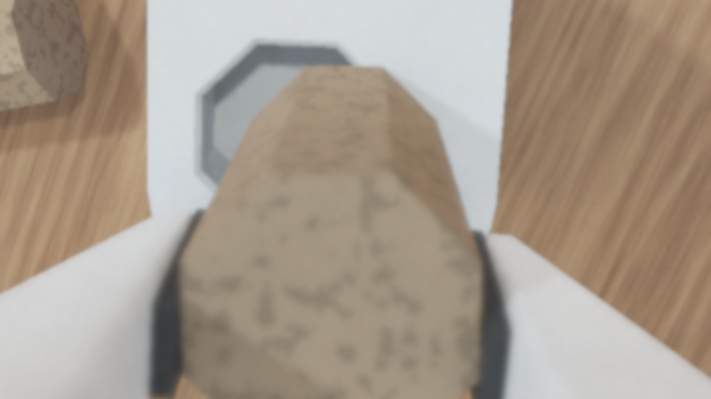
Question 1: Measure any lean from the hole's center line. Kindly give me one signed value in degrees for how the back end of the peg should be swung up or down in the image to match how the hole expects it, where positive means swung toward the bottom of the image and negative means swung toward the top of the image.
+2°
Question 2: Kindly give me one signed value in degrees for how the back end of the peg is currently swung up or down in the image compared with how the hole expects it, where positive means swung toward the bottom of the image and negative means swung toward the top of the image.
-2°
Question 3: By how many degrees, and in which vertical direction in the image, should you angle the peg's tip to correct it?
2° up
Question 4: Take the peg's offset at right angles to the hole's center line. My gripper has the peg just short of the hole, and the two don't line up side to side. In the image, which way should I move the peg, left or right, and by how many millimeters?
Left, 6.5 mm
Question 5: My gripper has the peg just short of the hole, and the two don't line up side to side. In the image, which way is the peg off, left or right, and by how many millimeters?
Right, 6.5 mm
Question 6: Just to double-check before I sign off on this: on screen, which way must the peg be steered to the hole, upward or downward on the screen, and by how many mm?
Upward, 2.0 mm
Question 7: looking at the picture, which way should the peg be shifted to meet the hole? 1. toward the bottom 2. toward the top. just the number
2
